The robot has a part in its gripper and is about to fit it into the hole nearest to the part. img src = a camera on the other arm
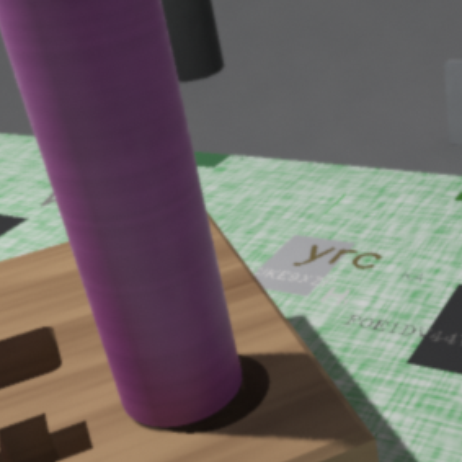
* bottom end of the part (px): (182, 385)
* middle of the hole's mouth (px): (207, 390)
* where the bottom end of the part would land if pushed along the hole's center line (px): (183, 390)
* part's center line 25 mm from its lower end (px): (156, 291)
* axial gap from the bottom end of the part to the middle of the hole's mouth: 2 mm

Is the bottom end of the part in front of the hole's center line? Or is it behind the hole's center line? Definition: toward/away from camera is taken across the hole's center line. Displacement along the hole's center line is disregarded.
behind

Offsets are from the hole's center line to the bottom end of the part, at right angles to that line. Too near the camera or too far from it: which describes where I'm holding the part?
Too far from it.

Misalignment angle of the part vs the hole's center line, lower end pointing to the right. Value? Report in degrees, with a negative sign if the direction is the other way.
-0.8
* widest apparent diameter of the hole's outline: 128 px
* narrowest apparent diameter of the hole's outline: 75 px
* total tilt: 1.4 deg
